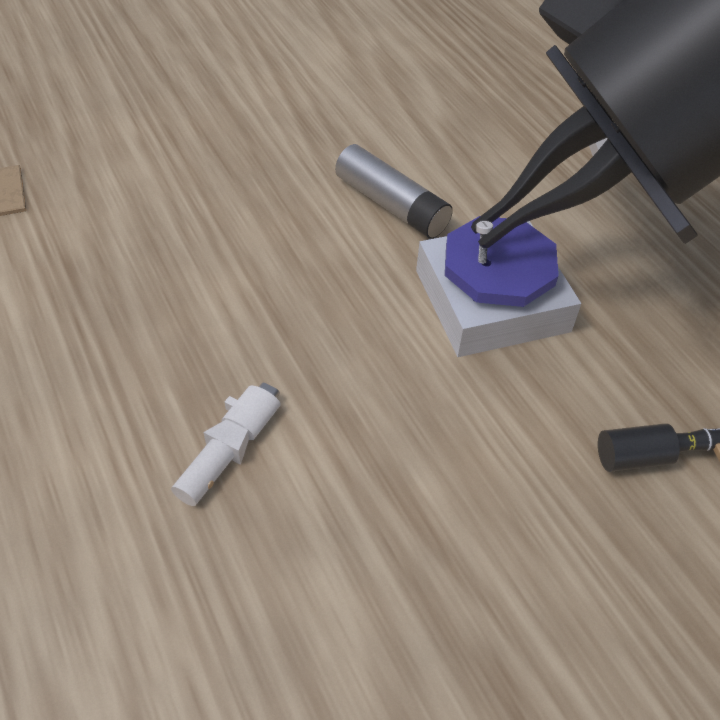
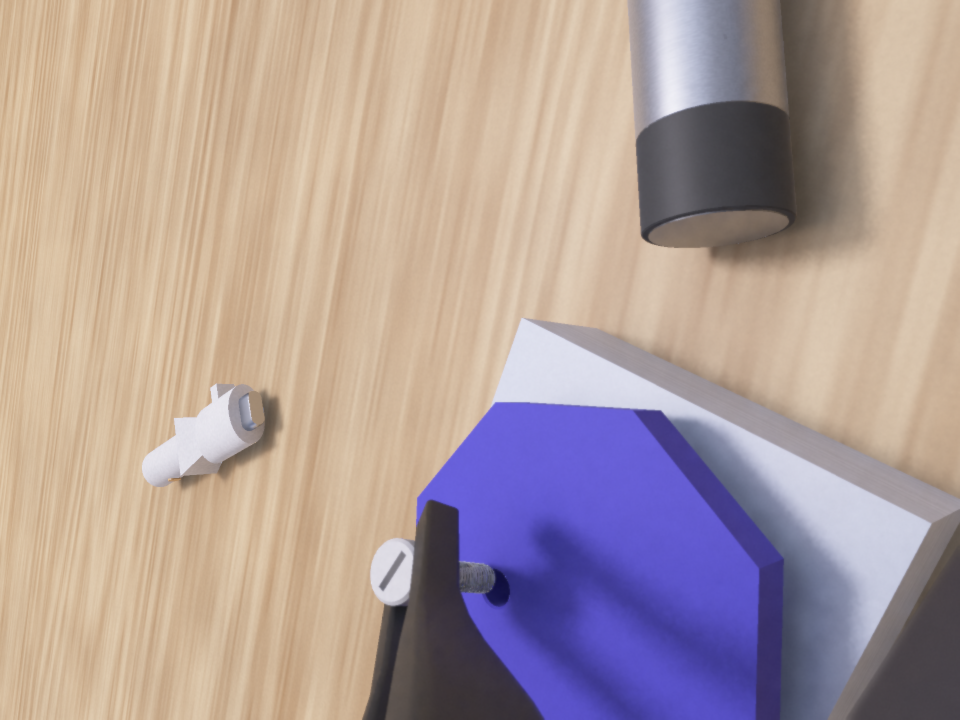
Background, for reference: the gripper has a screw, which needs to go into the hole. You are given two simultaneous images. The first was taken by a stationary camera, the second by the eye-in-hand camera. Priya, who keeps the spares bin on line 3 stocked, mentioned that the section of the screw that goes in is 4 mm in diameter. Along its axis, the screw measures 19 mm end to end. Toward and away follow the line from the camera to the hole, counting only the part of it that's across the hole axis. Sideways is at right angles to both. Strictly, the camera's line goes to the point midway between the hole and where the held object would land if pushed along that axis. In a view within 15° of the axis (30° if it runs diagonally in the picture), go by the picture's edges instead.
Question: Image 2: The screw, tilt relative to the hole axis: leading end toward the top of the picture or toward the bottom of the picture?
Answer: down
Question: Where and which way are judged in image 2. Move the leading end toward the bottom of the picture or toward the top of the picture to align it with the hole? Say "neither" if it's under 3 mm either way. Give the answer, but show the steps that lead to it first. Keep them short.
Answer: Leading end at (484, 578), hole at (495, 588)
Gap along the axis ≈ 0.6 mm
Pushed straight in, it lands at (487, 577)
Its miss has a component of 12.8 px toward the top of the picture
Scale that way ≈ 7.58 px/mm
Offset = 12.8 / 7.58 = 1.7 mm
Final answer: neither
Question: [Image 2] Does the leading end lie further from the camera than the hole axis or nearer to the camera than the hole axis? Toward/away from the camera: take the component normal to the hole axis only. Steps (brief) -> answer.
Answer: Image 2: leading end at (484, 578), hole at (495, 588)
Image 1: leading end at (482, 261), hole at (486, 262)
Let g be the gap along the axis, d the offset away from image 2's camera, and s the offset downward in image 2
s ≈ -1.7 mm
In image 2 it looks 1.1 mm out along the axis: 0.69 g + 0.72 d + 0.01 s = 1.1
In image 1 it looks 0.1 mm out along the axis: 0.73 g - 0.67 d - 0.17 s = 0.1
Solving: g = 0.6 mm, d = 1.0 mm
Final answer: further
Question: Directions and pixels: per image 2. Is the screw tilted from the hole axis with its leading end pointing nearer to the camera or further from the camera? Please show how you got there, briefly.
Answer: Leading end at (484, 578)
10 mm back along its center line: (440, 575)
If it were straight, that would be at (430, 592)
The difference has a component of 11.0 px nearer to the camera
At about 5.28 px/mm, that's 11.0 / 5.28 = 2.1 mm
Its back end leans asin(2.1 / 10) = 12° that way, so its leading end points further from the camera
Final answer: further
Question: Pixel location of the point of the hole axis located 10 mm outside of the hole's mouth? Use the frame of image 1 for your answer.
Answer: (489, 246)
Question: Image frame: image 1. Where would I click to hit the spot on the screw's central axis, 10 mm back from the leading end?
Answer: (483, 242)
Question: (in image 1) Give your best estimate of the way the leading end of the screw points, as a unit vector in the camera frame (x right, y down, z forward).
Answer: [0.02, 0.81, 0.58]
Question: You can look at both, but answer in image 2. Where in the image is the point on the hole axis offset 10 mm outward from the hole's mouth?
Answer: (442, 603)
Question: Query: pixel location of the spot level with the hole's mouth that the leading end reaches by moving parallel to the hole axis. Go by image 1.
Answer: (482, 262)
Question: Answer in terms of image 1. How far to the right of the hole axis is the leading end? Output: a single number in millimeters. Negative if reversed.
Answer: -1.9
